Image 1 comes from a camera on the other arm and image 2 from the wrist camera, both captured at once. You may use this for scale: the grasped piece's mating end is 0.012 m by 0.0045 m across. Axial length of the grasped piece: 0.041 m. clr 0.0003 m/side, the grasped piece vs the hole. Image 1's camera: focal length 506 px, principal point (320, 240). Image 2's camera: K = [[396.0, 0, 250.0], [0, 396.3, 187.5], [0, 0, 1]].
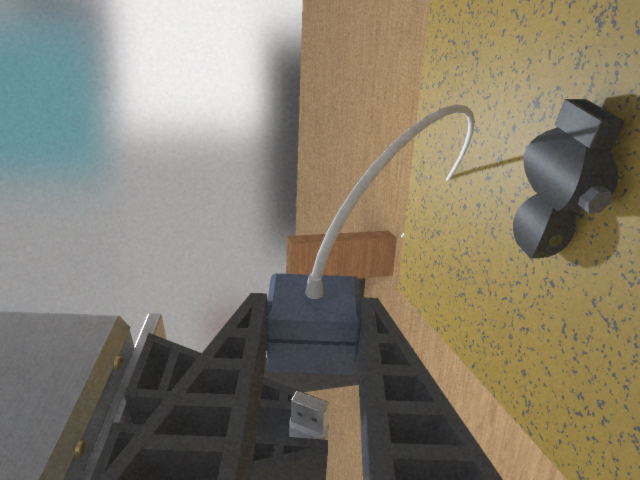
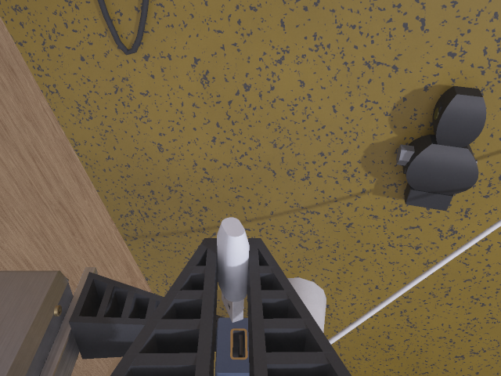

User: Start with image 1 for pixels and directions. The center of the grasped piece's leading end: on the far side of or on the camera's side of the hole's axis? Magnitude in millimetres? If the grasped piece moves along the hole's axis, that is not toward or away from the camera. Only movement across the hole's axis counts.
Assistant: camera's side, 3 mm
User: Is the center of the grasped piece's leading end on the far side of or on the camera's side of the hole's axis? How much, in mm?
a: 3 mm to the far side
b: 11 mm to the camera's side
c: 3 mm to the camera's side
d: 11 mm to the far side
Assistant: c
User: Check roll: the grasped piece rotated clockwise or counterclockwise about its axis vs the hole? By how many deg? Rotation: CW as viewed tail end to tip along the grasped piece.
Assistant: counterclockwise, 21 degrees
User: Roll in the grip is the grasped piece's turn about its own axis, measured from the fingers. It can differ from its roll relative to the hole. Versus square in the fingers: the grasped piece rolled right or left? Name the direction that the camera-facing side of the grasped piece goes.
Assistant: left
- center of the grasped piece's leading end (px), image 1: (310, 401)
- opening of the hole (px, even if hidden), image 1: (312, 349)
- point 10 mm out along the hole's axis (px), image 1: (311, 369)
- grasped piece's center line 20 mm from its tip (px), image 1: (308, 436)
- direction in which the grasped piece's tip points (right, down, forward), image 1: [0.04, -0.81, -0.59]
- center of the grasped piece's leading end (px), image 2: (232, 309)
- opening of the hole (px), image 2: (238, 343)
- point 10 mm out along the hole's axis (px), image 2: (239, 328)
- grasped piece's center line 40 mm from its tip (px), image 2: (232, 229)
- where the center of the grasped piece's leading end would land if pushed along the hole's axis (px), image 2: (230, 343)
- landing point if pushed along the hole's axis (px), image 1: (311, 357)
